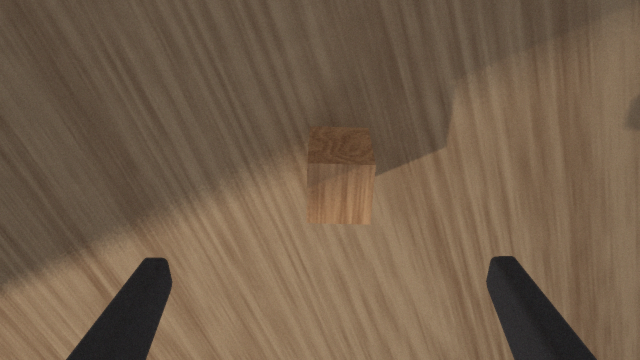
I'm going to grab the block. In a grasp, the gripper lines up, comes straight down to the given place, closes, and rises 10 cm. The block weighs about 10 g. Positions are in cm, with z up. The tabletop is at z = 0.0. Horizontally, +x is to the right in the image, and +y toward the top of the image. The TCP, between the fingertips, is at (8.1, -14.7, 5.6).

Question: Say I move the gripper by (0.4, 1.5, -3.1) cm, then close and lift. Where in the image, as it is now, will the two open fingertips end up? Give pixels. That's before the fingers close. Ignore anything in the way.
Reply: (201, 182) and (481, 180)

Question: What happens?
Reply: It's held firmly, and lifts cleanly.
